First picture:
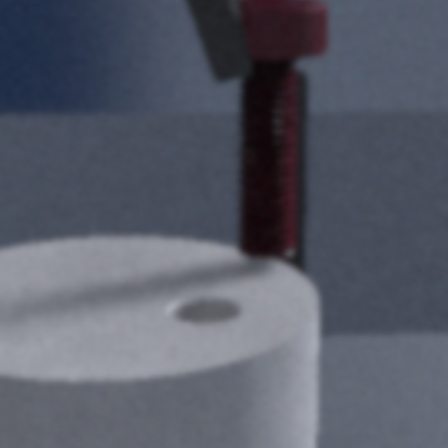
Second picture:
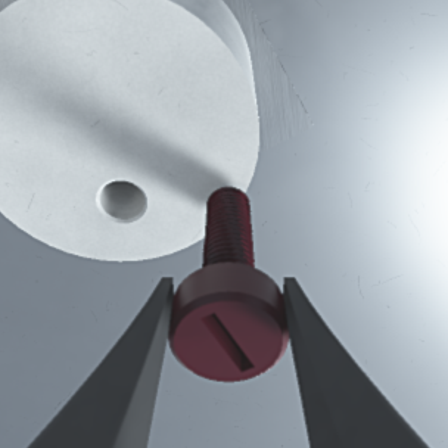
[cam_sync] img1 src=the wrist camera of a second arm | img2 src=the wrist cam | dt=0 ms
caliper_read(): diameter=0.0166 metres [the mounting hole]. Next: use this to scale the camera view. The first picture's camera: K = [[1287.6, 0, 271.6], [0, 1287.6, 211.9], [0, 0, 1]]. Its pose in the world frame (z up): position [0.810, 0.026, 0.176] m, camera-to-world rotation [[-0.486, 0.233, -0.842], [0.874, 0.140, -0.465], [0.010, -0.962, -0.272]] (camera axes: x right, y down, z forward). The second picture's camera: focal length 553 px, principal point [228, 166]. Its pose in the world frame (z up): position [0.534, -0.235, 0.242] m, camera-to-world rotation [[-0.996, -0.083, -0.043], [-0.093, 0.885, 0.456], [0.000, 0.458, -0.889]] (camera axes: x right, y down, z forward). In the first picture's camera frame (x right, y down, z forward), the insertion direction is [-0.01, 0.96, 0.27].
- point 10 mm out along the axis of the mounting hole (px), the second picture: [116, 216]
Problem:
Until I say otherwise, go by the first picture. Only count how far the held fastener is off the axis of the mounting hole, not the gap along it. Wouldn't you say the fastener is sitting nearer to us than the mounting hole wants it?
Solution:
No
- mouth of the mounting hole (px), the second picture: [121, 201]
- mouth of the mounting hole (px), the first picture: [204, 309]
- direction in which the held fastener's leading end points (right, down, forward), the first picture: [-0.01, 0.96, 0.27]
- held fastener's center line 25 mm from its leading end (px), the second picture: [228, 245]
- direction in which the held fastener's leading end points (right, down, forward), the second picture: [0.00, -0.46, 0.89]
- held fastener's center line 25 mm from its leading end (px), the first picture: [267, 160]
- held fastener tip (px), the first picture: [266, 251]
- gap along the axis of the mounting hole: 3.5 mm
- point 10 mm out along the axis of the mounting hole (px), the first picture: [204, 270]
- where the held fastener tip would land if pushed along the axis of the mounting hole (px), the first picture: [266, 264]
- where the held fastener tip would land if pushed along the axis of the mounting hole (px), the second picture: [228, 199]
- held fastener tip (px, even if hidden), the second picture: [228, 204]
